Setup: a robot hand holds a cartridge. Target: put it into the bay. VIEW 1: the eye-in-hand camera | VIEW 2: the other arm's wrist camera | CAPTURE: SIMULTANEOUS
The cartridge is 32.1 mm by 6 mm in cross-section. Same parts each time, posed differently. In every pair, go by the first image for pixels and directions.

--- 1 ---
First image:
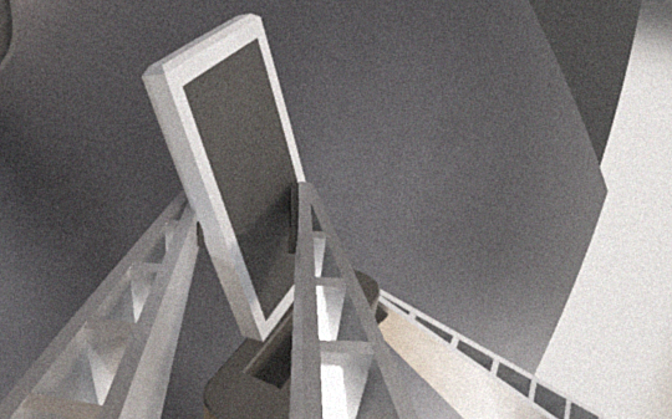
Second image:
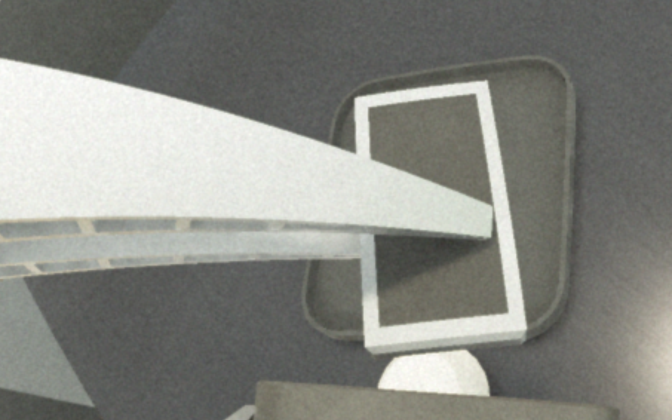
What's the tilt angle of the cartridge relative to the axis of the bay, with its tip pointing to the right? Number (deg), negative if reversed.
18

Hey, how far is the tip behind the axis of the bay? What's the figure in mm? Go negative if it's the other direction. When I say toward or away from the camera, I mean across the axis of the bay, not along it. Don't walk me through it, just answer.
3.9
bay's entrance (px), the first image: (296, 335)

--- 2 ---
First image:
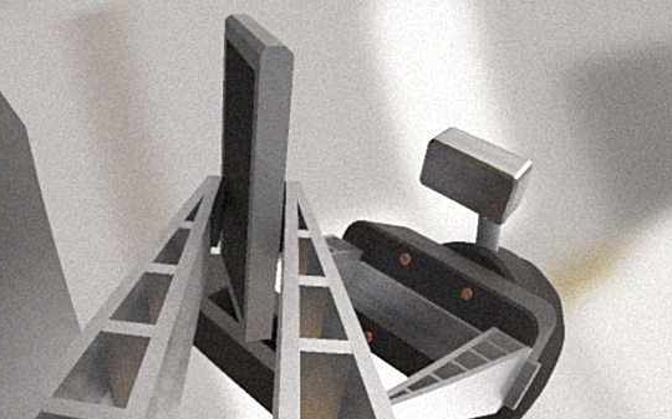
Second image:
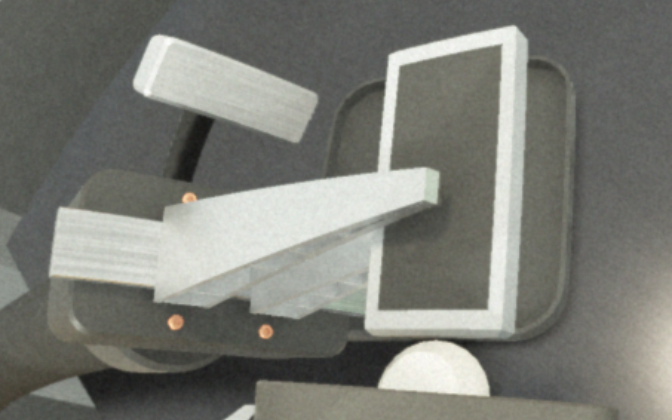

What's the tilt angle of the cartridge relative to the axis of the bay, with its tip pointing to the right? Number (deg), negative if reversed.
0

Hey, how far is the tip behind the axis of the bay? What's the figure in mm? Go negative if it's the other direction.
-5.0
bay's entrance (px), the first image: (260, 321)

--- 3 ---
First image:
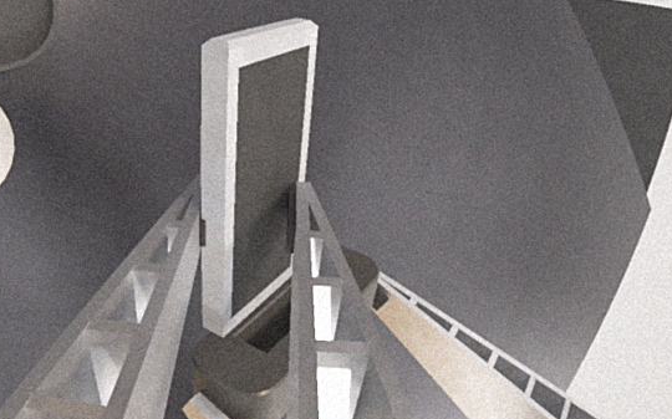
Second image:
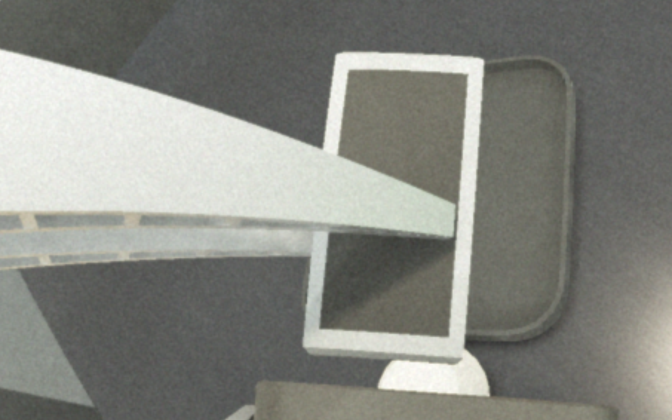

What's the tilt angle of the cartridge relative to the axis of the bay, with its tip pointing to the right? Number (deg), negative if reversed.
0

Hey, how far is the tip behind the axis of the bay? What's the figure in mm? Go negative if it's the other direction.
-6.2
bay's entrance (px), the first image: (289, 307)

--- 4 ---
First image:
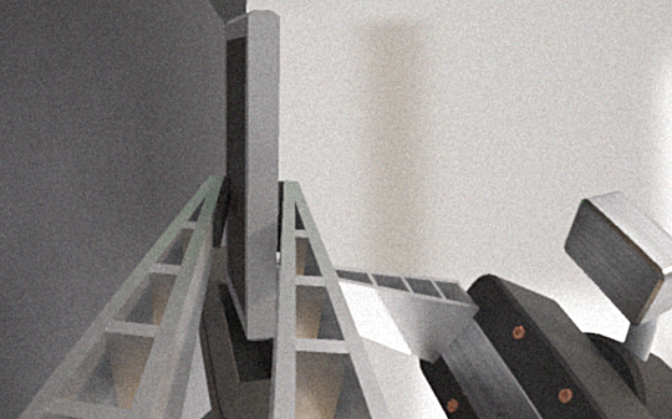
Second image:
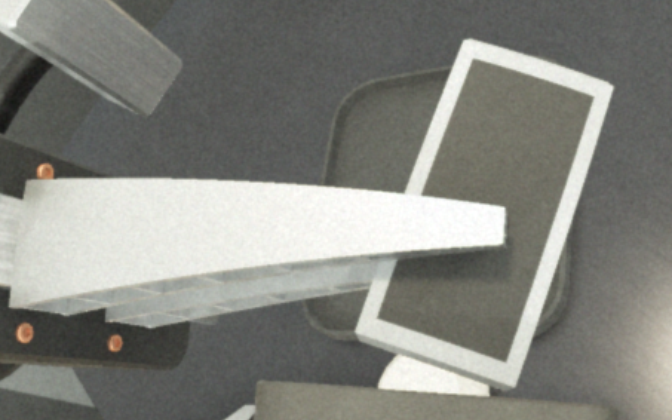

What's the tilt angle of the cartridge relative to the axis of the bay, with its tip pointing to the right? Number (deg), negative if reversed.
3

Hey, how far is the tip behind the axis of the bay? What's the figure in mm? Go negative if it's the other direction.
0.0
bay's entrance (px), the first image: (247, 325)

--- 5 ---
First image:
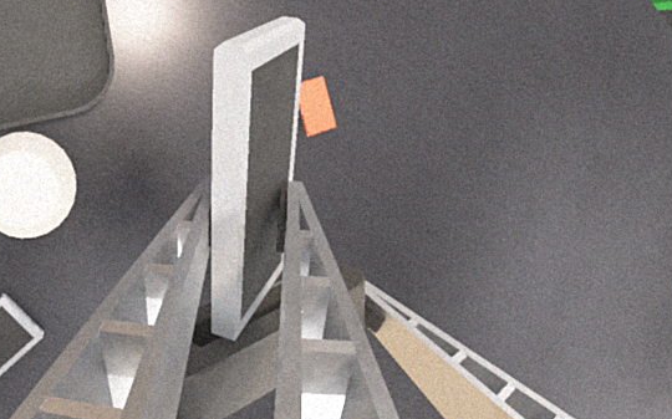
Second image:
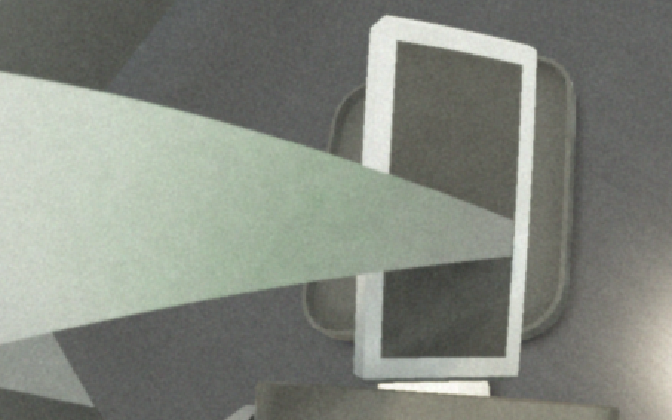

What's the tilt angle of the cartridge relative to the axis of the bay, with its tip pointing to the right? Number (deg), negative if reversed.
-7

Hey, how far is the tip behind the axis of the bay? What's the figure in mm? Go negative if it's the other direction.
0.5
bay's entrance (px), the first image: (247, 310)

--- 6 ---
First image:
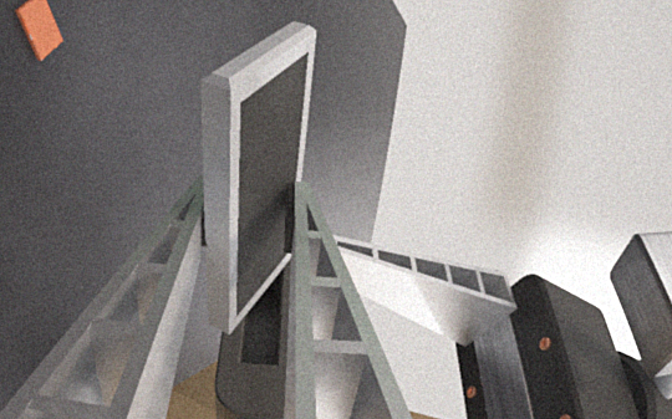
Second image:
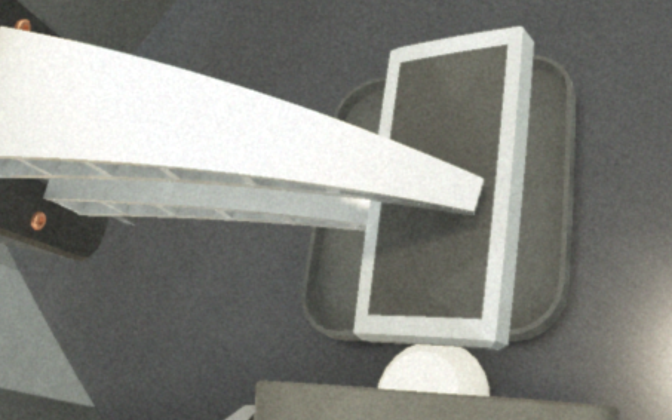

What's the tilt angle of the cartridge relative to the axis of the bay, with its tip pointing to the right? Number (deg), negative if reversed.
0

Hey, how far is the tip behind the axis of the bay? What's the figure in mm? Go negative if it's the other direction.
-1.6
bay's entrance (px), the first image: (263, 308)
